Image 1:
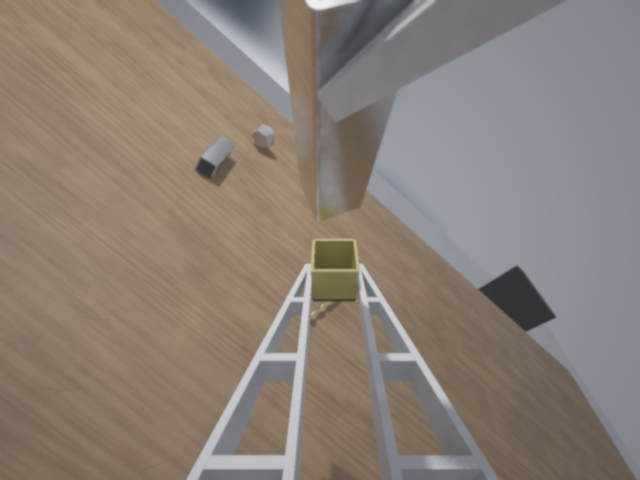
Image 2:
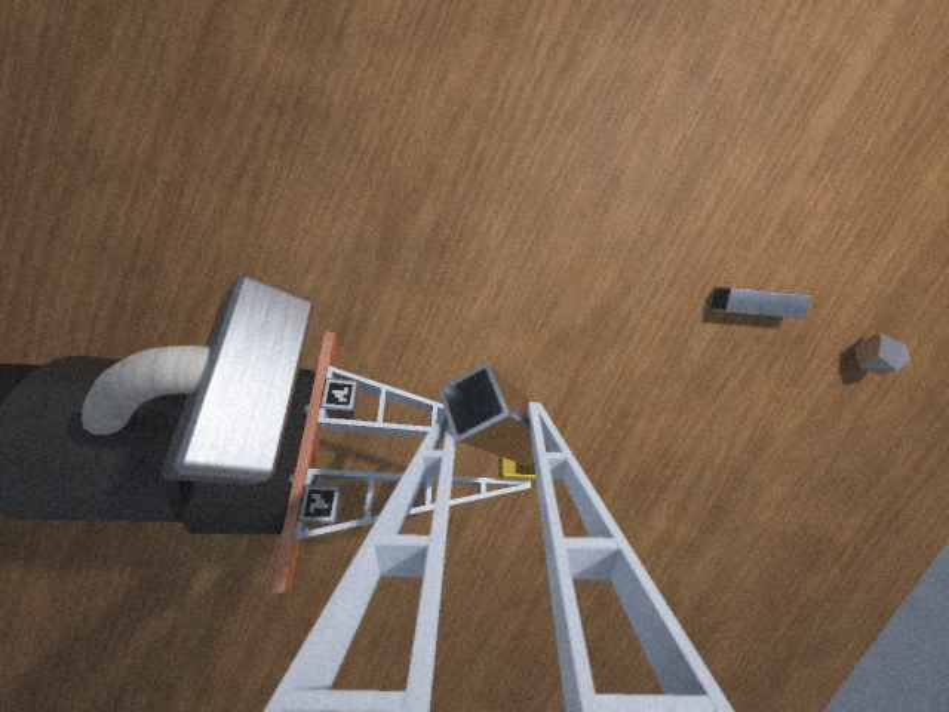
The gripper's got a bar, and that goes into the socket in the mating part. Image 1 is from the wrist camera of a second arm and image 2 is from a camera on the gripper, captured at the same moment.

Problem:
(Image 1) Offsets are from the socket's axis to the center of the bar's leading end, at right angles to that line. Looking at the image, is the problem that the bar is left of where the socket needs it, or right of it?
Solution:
It's left of it.

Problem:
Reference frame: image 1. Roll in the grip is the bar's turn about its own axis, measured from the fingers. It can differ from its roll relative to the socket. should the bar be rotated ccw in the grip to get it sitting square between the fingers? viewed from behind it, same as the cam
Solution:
no

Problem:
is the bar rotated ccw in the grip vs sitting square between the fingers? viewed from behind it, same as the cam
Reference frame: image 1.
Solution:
yes

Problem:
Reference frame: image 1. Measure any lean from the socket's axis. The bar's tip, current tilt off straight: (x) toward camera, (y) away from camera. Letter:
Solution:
y

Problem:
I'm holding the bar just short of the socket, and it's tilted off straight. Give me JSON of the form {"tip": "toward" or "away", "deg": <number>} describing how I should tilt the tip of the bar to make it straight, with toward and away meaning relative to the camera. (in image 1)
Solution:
{"tip": "toward", "deg": 27.8}

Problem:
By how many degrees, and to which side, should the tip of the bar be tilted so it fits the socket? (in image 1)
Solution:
2.4° to the right

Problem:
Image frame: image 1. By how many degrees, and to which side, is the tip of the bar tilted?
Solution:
2.4° to the left

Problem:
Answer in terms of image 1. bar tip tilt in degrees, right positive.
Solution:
-2.4

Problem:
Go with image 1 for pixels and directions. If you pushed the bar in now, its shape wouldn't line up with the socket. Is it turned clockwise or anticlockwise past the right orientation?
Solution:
It's turned anticlockwise past it.
